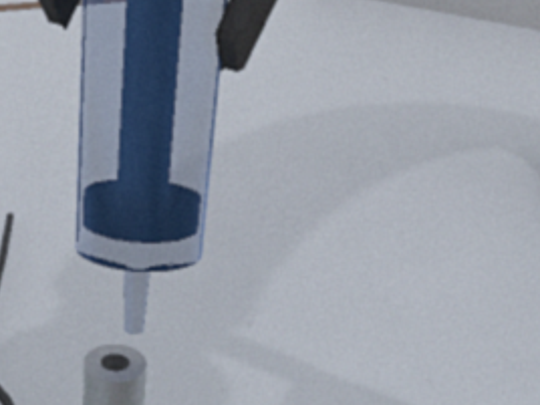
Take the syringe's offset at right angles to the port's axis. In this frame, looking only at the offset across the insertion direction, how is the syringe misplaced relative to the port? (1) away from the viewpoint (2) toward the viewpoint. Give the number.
1
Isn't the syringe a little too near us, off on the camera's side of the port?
No
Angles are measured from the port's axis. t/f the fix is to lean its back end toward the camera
true
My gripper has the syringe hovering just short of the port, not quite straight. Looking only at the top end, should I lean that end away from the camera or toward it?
Toward the camera.
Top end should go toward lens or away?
toward
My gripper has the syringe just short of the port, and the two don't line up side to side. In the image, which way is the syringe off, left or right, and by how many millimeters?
Right, 3.3 mm
